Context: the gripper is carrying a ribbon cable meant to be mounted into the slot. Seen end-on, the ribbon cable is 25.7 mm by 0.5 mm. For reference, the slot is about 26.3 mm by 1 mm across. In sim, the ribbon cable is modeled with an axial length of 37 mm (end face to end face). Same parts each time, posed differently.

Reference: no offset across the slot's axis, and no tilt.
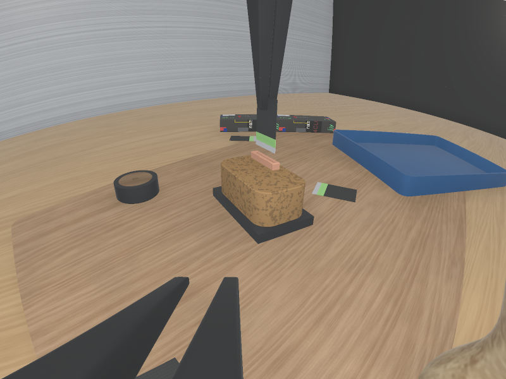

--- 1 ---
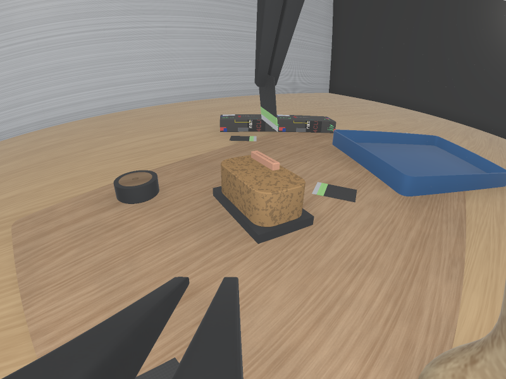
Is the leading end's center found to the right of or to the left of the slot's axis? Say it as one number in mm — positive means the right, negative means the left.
2.4
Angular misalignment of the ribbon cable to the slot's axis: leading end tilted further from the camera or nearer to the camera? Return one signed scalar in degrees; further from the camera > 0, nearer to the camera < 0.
13
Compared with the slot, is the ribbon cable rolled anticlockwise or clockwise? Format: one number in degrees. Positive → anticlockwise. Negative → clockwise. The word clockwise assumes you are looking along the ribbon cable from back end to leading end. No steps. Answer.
-8
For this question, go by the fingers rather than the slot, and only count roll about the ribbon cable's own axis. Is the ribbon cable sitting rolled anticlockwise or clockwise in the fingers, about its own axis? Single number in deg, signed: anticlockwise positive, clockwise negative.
1
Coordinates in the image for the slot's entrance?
(264, 156)
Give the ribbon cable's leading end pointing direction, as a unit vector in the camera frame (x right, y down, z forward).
[0.09, 0.78, 0.62]

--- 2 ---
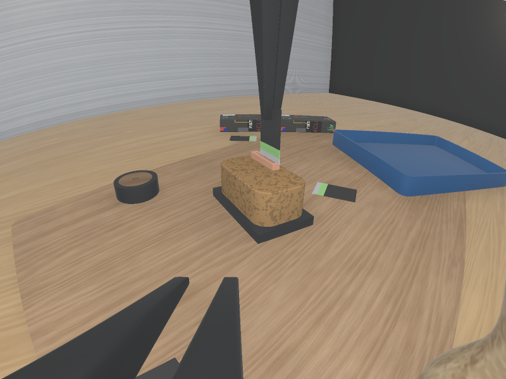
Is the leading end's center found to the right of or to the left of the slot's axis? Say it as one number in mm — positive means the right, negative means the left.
3.3
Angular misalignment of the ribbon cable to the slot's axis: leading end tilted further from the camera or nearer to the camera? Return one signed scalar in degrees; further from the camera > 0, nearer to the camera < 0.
0
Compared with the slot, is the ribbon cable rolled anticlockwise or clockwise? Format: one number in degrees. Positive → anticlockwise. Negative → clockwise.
-1
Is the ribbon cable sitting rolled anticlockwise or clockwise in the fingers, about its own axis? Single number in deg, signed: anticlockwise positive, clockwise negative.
0
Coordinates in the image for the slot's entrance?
(264, 156)
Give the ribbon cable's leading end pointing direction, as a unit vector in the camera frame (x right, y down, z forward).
[-0.01, 0.90, 0.44]

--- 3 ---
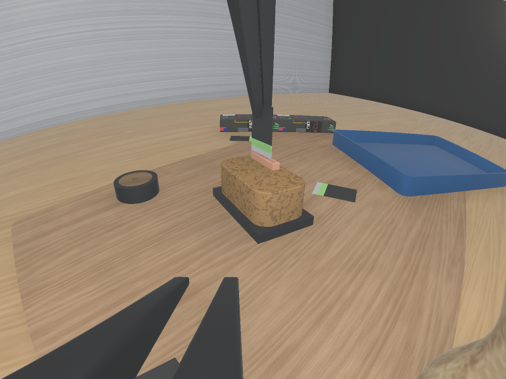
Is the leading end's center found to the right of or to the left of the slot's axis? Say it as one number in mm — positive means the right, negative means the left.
-2.9
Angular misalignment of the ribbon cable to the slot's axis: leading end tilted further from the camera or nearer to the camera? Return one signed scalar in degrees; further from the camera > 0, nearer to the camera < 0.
0
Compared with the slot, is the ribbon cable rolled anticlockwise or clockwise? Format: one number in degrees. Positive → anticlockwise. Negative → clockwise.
3
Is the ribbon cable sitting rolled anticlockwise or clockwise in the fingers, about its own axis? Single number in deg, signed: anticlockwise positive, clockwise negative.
3
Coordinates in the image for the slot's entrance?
(264, 156)
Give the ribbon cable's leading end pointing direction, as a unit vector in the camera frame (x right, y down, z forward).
[-0.02, 0.90, 0.44]

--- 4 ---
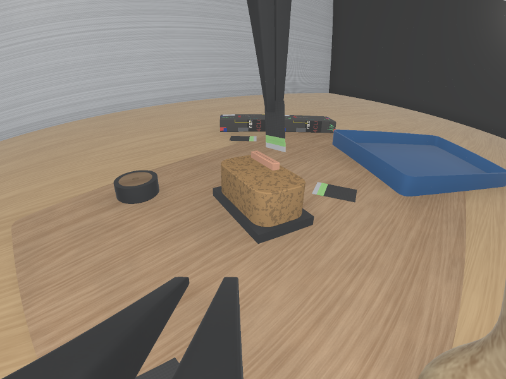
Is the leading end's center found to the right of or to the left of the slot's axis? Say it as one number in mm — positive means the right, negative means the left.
7.6
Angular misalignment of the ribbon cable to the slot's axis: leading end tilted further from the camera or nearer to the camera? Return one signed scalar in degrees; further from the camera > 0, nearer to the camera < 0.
-6
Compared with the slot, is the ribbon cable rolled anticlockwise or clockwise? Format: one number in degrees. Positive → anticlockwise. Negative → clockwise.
1
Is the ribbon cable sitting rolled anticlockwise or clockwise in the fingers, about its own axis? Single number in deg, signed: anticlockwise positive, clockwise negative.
4
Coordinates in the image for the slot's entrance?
(264, 156)
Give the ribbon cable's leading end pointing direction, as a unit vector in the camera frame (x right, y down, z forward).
[0.04, 0.94, 0.34]

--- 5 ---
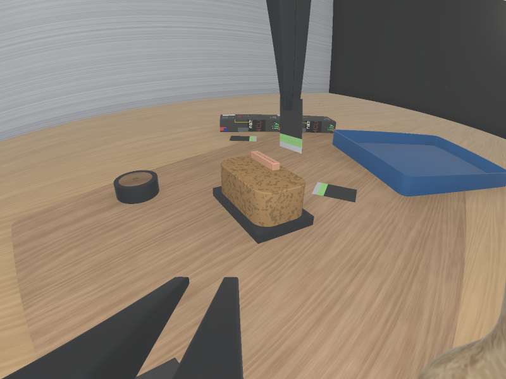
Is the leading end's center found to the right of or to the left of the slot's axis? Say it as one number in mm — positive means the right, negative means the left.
18.3
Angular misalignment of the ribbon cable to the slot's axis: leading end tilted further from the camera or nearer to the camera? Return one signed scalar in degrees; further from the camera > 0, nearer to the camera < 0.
-3
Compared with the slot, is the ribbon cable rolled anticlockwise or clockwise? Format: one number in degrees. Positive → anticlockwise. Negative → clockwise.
0
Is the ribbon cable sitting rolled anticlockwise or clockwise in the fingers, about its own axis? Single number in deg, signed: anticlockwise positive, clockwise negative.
0
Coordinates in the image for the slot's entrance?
(264, 156)
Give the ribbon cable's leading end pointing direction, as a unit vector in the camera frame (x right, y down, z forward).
[0.02, 0.92, 0.39]

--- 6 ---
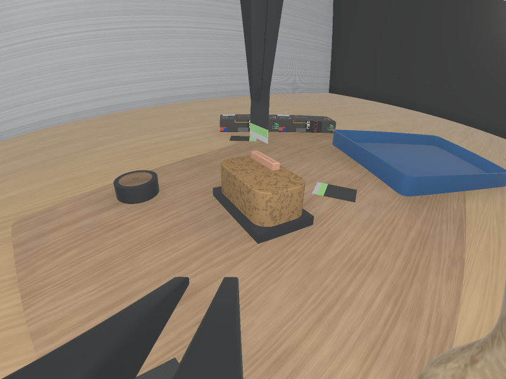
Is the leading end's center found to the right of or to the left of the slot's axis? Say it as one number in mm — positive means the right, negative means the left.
-5.2
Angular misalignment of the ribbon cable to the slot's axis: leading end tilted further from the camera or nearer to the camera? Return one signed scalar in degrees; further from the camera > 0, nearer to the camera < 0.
0
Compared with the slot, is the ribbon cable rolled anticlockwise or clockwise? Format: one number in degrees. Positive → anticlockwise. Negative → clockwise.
0
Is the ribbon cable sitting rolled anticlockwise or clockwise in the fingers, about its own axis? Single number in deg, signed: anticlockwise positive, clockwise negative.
0
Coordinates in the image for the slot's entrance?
(264, 156)
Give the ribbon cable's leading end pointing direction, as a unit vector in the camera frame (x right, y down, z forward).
[-0.03, 0.90, 0.45]

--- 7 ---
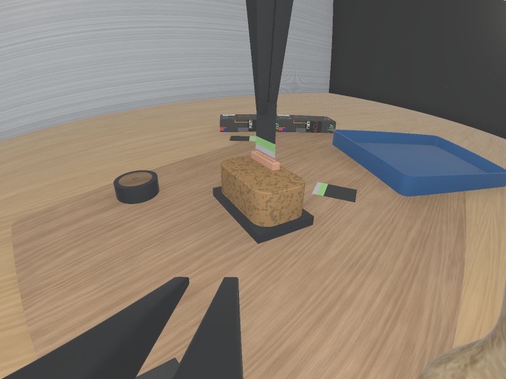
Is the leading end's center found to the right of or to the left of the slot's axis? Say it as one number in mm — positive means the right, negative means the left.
-0.2
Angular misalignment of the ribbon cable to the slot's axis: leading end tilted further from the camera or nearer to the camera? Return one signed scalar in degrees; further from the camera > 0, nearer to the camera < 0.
0
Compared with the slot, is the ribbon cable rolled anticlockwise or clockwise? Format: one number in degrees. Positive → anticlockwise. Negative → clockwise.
0
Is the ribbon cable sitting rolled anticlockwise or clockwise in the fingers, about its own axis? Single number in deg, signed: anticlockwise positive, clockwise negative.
4
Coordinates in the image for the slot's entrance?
(264, 156)
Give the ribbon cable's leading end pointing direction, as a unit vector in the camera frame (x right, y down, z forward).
[-0.02, 0.90, 0.44]
